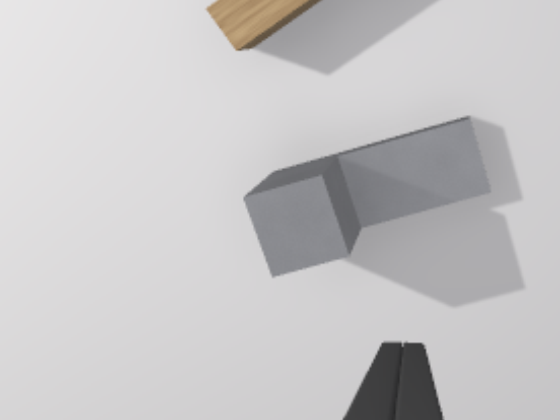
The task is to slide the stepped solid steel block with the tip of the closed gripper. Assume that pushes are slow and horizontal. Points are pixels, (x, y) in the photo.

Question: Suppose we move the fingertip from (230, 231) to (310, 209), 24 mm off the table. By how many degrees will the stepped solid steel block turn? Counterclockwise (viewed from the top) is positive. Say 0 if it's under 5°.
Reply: 0
